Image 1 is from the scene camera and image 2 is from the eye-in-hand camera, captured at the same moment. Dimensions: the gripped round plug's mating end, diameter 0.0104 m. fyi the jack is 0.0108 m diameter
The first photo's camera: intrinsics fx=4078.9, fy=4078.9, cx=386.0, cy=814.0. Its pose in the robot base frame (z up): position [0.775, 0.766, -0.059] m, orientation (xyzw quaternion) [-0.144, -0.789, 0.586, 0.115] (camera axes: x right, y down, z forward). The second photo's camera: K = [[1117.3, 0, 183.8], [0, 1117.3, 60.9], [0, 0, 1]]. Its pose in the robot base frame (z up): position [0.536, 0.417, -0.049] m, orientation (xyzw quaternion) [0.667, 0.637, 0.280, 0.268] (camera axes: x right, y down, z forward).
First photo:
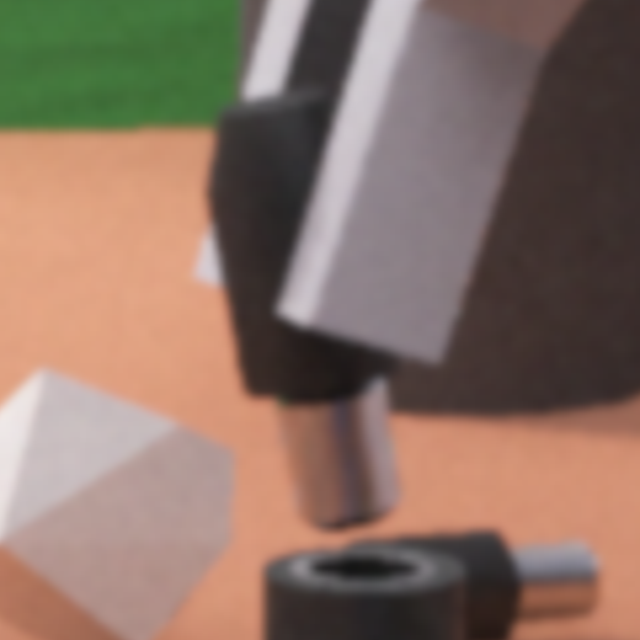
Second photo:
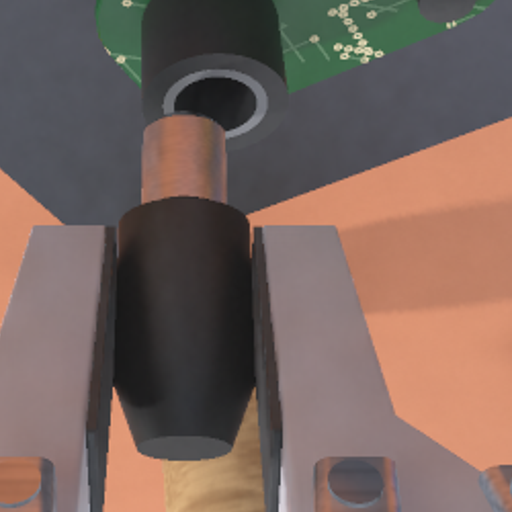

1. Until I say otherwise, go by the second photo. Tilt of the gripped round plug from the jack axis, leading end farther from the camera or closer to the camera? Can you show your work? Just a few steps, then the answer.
Leading end at (184, 125)
30 mm back along its center line: (184, 358)
If it were straight, that would be at (193, 336)
The difference has a component of 26.5 px farther from the camera
At about 4.72 px/mm, that's 26.5 / 4.72 = 5.6 mm
Its back end leans asin(5.6 / 30) = 11° that way, so its leading end points closer to the camera
=> closer

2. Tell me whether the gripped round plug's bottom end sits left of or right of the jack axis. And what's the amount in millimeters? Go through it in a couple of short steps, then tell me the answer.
Leading end at (184, 125), jack at (215, 105)
Gap along the axis ≈ 3.6 mm
Pushed straight in, it lands at (183, 104)
Its miss has a component of 31.9 px left
Scale that way ≈ 7.77 px/mm
Offset = 31.9 / 7.77 = 4.1 mm
=> left, 4.1 mm

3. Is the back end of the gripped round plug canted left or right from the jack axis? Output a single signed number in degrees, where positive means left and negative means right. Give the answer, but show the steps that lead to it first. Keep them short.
Leading end at (184, 125)
30 mm back along its center line: (184, 358)
If it were straight, that would be at (193, 336)
The difference has a component of 10.8 px left
At about 9.13 px/mm, that's 10.8 / 9.13 = 1.2 mm
Its back end leans asin(1.2 / 30) = 2° that way, so its leading end points right
=> 2
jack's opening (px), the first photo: (363, 568)
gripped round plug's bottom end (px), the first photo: (352, 521)
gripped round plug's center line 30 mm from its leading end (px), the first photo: (293, 207)
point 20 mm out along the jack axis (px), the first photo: (366, 355)
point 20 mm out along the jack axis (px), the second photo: (224, 232)
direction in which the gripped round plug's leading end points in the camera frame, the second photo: [0.00, -0.83, 0.55]
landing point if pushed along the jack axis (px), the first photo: (351, 558)
